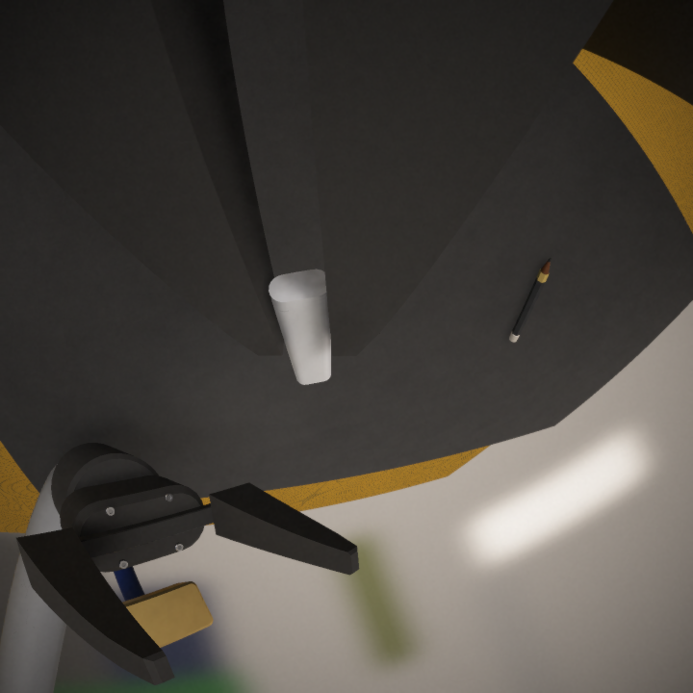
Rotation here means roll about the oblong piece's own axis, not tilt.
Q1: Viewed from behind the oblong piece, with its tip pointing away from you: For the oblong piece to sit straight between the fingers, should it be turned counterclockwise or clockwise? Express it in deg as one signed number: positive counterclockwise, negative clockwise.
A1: -12

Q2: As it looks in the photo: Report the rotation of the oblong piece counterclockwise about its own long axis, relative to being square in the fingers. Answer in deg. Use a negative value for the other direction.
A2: +12

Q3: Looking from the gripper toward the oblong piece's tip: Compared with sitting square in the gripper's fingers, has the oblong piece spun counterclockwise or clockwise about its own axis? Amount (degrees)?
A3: 12° counterclockwise
